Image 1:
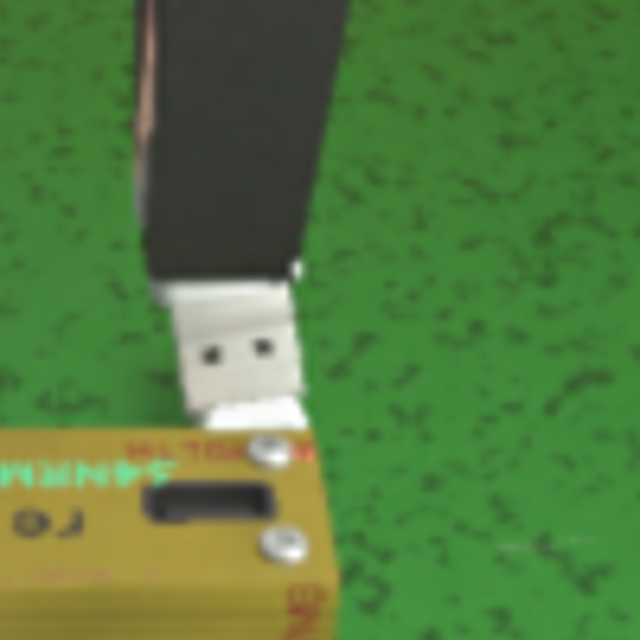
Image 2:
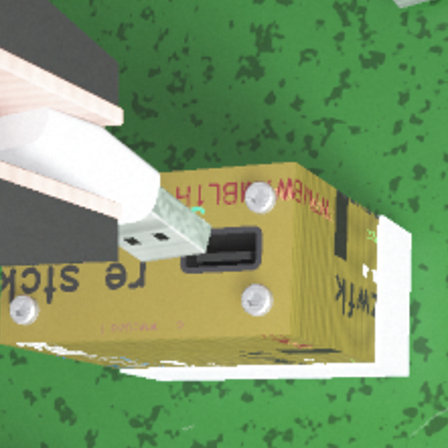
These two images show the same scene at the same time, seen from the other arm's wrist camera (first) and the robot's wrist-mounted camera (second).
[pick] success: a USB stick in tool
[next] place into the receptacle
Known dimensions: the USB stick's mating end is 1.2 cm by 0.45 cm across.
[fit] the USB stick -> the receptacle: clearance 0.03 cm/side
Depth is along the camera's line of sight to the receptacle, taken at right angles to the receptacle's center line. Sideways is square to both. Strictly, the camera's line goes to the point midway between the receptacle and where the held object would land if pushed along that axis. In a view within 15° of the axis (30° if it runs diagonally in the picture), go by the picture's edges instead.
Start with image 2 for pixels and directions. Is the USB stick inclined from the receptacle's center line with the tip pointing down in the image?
Yes

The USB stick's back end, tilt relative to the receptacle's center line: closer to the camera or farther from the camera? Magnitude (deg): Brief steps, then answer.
Tip at (177, 244)
20 mm back along its center line: (73, 169)
If it were straight, that would be at (88, 207)
The difference has a component of 34.6 px farther from the camera
At about 6.48 px/mm, that's 34.6 / 6.48 = 5.3 mm
Its back end leans asin(5.3 / 20) = 15° that way, so its tip points closer to the camera
Final answer: 15° farther

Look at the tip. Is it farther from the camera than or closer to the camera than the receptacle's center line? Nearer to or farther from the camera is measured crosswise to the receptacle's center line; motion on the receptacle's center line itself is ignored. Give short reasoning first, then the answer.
Image 2: tip at (177, 244), receptacle at (220, 250)
Image 1: tip at (244, 396), receptacle at (209, 502)
Let g be the gap along the axis, d the offset away from image 2's camera, and s the offset downward in image 2
s ≈ 1.8 mm
In image 2 it looks 5.8 mm out along the axis: 0.55 g + 0.83 d - 0.01 s = 5.8
In image 1 it looks 10.9 mm out along the axis: 0.79 g + 0.18 d - 0.59 s = 10.9
Solving: g = 16.0 mm, d = -3.6 mm
Final answer: Closer

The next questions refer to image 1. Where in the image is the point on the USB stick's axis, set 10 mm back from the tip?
(229, 304)

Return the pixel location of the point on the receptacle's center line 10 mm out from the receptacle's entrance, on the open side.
(213, 427)

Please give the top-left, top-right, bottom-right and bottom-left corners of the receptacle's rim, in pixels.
(149, 487), (265, 486), (270, 516), (152, 517)

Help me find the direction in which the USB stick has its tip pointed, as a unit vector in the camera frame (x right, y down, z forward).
[0.21, 0.89, 0.40]

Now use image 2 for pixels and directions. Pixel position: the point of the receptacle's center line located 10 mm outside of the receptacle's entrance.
(185, 234)

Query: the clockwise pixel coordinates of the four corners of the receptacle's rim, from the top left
(186, 236), (256, 231), (255, 264), (185, 267)

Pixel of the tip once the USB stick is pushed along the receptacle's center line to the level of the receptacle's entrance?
(235, 268)

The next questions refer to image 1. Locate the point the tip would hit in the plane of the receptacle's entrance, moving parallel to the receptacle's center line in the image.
(236, 520)
